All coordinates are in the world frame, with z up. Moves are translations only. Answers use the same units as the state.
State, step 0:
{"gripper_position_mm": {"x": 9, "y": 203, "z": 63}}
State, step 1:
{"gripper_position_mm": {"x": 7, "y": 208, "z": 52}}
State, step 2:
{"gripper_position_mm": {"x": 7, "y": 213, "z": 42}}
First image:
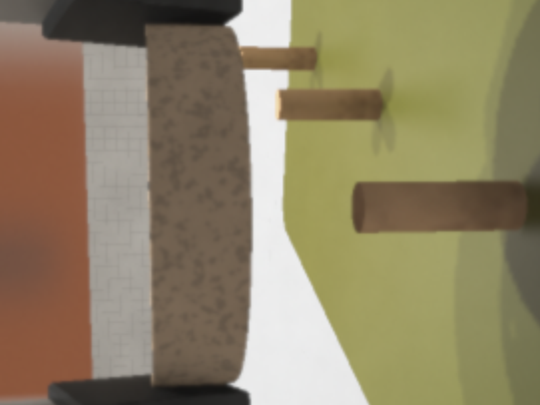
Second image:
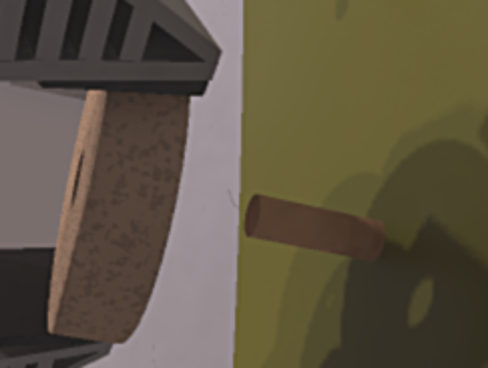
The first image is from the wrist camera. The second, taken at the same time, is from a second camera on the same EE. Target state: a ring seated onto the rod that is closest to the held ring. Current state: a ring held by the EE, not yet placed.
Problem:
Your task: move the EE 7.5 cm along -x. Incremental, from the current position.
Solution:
{"x": -75, "y": 0, "z": 0}

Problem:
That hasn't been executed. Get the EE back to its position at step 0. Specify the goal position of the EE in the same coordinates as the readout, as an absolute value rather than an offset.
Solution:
{"x": 9, "y": 203, "z": 63}

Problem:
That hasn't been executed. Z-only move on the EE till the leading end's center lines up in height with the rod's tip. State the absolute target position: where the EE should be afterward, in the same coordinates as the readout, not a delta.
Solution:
{"x": 7, "y": 213, "z": 27}
